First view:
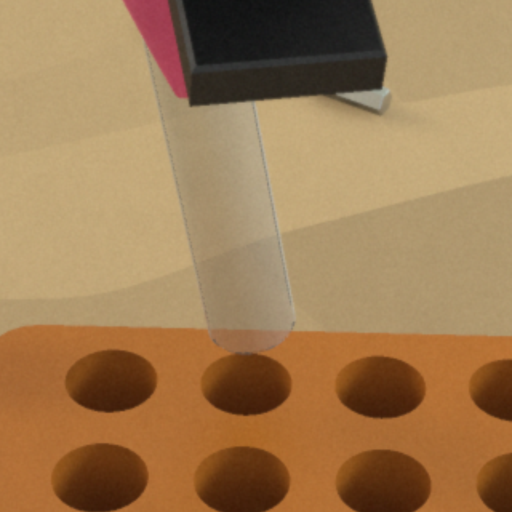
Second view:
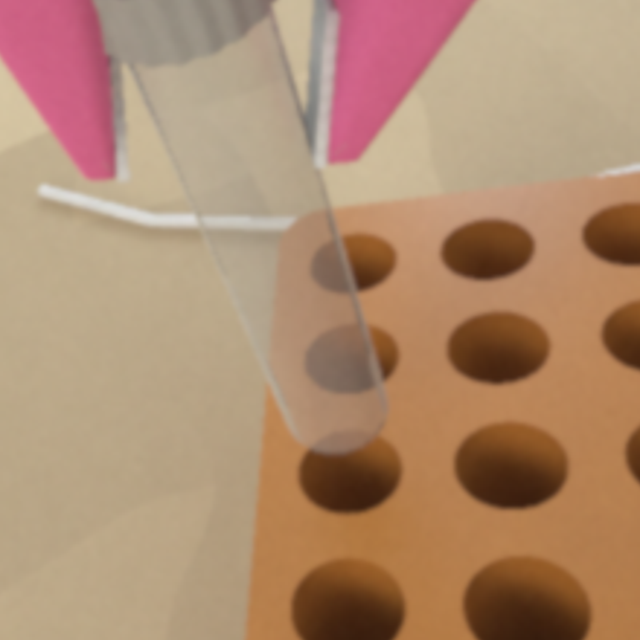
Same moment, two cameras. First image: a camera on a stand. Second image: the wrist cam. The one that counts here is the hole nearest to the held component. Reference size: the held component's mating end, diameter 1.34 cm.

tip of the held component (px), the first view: (252, 327)
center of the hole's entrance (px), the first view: (246, 383)
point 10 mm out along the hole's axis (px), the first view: (246, 335)
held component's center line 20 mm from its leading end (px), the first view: (231, 224)
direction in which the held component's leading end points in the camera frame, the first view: [0.12, 0.77, 0.63]
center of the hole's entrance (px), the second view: (349, 470)
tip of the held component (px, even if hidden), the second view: (337, 411)
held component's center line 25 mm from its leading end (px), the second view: (298, 305)
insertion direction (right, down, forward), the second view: [0.31, 0.71, 0.63]
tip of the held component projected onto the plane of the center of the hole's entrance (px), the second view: (352, 465)
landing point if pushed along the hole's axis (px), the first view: (251, 385)
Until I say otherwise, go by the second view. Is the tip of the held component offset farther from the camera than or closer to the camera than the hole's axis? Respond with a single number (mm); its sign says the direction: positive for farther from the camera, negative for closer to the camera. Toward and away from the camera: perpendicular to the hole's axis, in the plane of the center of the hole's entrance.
0.8
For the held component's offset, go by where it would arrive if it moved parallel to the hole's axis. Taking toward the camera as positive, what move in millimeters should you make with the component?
0.8 mm
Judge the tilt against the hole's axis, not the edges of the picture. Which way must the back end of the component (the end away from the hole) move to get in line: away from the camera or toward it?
Away from the camera
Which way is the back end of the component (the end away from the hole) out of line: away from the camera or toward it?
Toward it
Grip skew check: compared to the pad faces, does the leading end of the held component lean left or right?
right
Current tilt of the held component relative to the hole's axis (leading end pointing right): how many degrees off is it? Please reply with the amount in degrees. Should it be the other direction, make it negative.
3
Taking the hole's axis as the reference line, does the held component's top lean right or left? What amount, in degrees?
3 degrees left
